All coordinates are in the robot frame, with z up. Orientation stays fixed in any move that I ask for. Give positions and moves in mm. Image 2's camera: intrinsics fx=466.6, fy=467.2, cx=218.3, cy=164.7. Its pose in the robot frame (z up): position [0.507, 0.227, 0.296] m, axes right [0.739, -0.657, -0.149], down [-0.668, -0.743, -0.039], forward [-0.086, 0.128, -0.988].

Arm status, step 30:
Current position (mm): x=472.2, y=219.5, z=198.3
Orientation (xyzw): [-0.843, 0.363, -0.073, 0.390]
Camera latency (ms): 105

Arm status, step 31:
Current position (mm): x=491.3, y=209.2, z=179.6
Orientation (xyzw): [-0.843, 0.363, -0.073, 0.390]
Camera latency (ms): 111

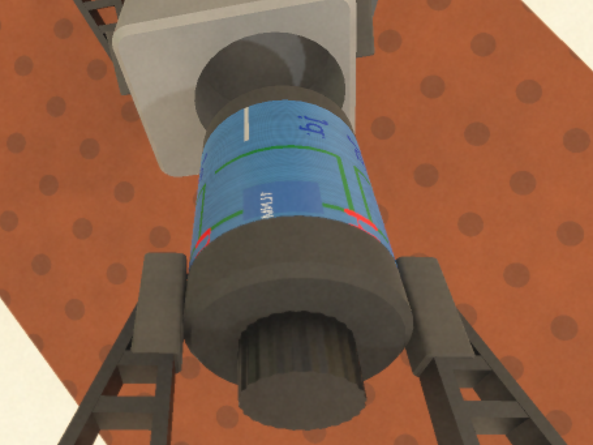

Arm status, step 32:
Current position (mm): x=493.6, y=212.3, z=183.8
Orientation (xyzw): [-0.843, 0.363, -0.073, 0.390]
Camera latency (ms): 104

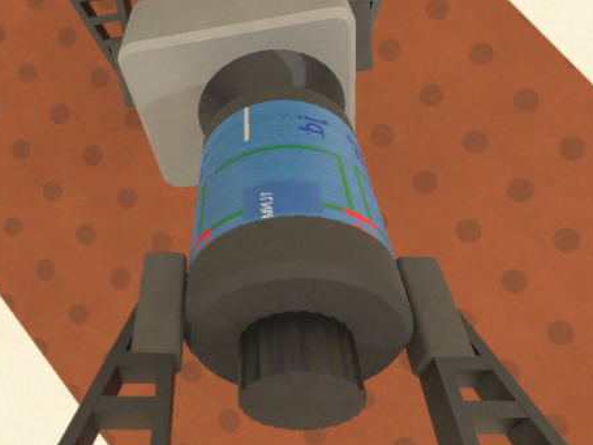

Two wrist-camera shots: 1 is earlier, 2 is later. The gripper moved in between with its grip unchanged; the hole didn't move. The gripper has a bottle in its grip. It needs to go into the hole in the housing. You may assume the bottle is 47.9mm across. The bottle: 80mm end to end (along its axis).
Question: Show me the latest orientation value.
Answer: [-0.843, 0.363, -0.073, 0.390]

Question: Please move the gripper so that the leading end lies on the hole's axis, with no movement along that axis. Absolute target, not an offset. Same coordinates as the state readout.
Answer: x=494.6, y=215.1, z=186.9

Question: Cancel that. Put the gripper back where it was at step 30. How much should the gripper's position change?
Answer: x=-21.4, y=7.2, z=14.5
